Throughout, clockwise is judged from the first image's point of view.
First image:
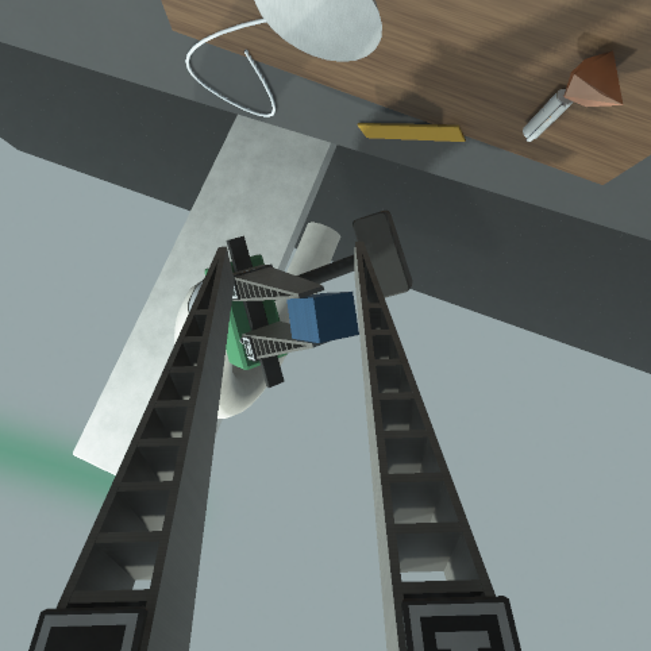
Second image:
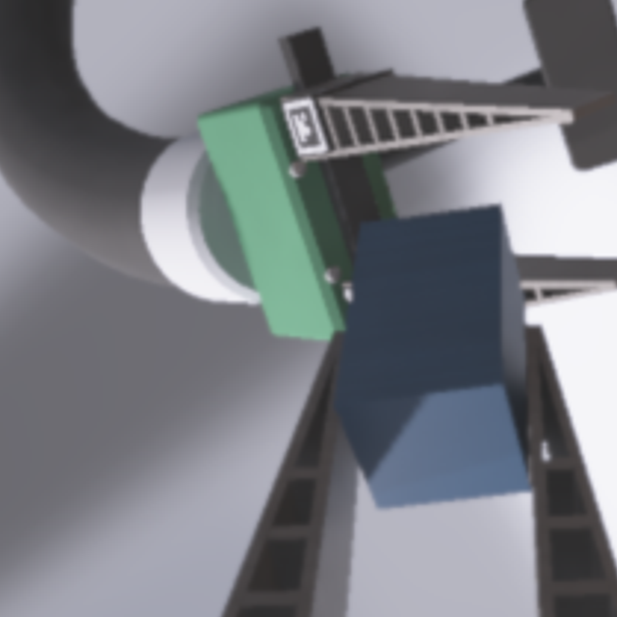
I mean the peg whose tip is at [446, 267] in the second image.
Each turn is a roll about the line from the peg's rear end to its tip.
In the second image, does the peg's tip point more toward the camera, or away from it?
Away

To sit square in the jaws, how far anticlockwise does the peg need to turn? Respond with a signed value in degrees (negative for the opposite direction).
8

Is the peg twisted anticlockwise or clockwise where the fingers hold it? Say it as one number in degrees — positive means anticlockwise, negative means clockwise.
-8
